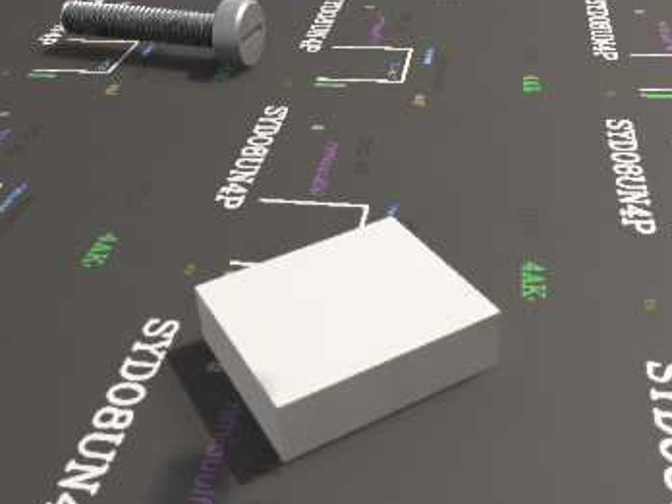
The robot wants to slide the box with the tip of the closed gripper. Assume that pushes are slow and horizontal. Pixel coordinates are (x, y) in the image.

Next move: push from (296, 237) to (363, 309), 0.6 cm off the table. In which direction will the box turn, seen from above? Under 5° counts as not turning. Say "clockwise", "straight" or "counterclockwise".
clockwise
